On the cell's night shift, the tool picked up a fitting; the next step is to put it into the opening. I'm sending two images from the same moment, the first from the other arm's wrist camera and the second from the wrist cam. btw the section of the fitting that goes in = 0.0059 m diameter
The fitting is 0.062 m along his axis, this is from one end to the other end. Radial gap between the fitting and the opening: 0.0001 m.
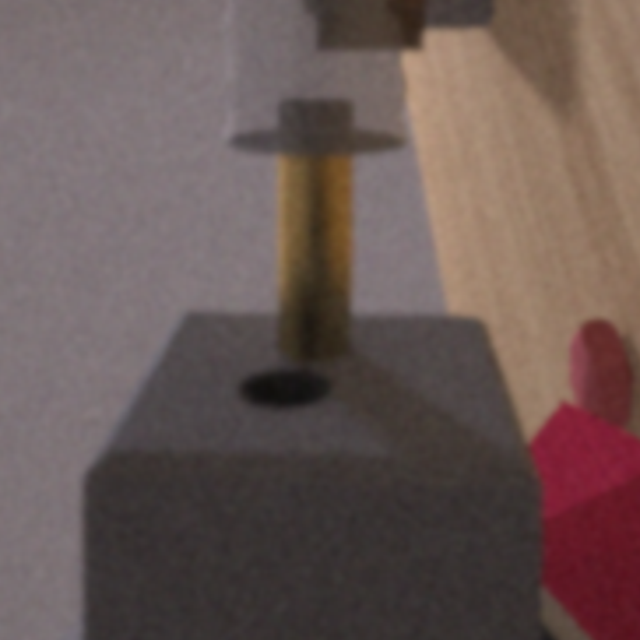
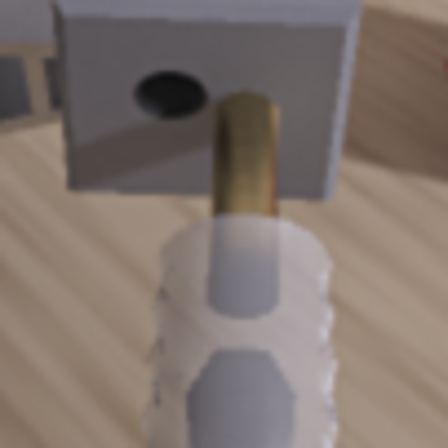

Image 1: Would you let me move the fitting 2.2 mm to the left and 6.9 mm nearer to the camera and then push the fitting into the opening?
Yes. It's already straight, so go ahead.
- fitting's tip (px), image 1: (314, 348)
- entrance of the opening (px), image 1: (285, 387)
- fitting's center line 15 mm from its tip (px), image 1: (315, 157)
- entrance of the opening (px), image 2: (170, 95)
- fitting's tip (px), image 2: (246, 111)
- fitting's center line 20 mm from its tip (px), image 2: (242, 307)
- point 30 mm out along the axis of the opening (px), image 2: (143, 416)
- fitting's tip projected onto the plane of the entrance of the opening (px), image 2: (246, 110)
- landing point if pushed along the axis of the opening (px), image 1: (314, 350)
